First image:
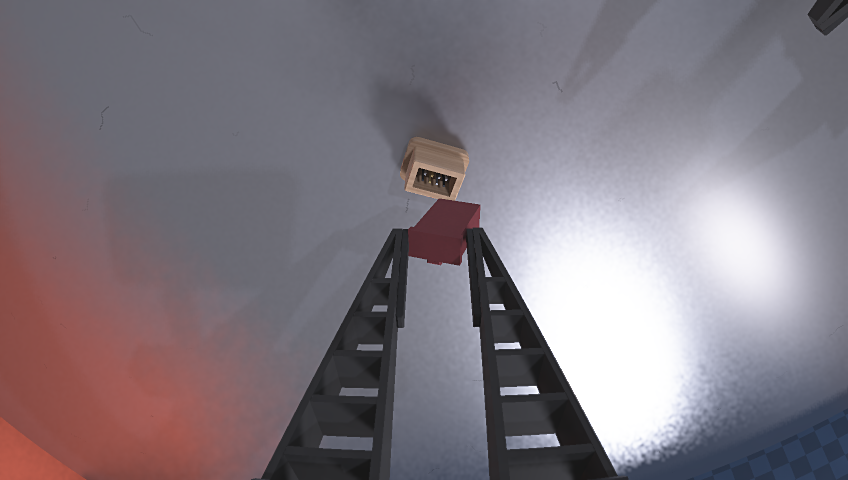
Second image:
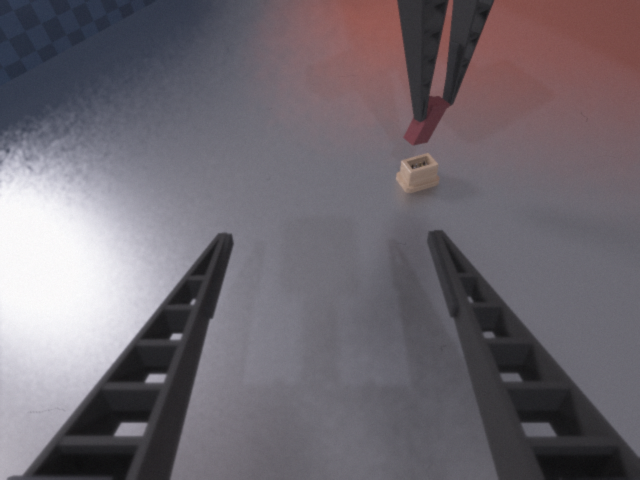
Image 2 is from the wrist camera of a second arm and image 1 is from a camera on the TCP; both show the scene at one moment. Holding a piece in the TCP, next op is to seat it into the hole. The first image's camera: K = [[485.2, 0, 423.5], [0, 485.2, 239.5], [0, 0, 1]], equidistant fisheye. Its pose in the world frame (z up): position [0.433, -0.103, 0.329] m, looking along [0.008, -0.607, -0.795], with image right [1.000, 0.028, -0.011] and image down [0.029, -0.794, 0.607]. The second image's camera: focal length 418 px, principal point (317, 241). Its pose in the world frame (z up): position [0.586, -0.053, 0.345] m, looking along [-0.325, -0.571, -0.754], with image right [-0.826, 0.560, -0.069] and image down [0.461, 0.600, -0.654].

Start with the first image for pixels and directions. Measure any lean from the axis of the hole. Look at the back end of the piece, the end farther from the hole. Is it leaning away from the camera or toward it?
Toward it
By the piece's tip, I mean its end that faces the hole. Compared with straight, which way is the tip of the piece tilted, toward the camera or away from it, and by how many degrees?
Away from the camera, 11°
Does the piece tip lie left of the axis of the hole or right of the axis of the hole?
Right
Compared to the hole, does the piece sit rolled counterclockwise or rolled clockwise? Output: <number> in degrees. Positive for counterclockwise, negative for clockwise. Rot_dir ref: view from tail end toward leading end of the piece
+18
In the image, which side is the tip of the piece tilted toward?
Right
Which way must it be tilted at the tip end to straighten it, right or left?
left
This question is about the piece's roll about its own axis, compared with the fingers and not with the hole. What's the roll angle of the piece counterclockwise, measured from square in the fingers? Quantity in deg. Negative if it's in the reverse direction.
-2
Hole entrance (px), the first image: (434, 182)
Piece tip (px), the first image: (459, 212)
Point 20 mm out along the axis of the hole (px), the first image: (435, 216)
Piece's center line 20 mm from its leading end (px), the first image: (438, 241)
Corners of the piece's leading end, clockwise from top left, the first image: (439, 197), (480, 204), (479, 226), (438, 220)
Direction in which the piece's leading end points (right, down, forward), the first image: [0.35, -0.44, 0.83]
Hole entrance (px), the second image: (419, 162)
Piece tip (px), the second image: (415, 140)
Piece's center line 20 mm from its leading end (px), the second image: (433, 107)
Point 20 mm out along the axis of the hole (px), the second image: (424, 133)
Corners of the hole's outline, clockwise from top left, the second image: (406, 161), (426, 155), (433, 163), (412, 169)
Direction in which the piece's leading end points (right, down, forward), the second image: [-0.30, 0.68, 0.67]
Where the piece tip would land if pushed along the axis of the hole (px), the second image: (411, 168)
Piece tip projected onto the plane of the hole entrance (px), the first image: (456, 180)
